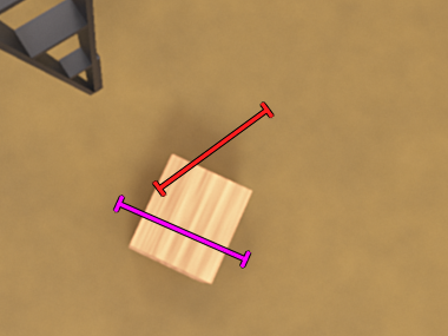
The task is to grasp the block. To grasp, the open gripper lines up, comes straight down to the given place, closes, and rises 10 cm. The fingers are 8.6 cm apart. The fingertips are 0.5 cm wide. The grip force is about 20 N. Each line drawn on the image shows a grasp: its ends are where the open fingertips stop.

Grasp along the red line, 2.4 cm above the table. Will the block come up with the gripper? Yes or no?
No
